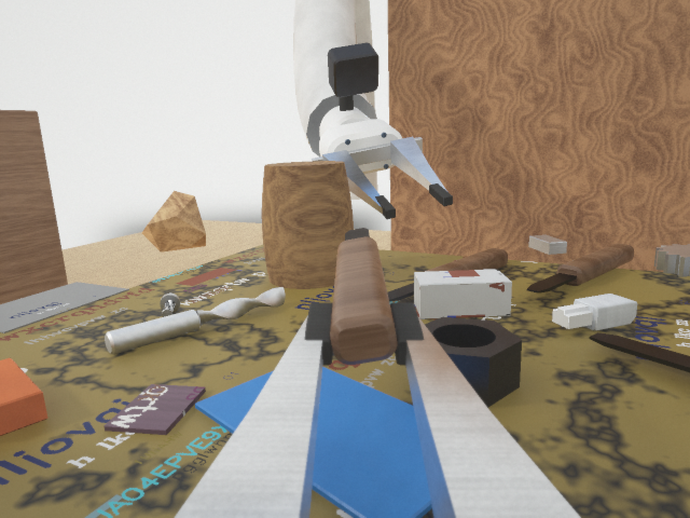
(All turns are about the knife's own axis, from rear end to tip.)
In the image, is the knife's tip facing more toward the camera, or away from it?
away
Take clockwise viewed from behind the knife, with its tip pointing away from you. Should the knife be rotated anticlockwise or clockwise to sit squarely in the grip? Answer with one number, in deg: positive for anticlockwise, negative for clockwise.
-10
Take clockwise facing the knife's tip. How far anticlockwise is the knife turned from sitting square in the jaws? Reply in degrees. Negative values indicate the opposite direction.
-10
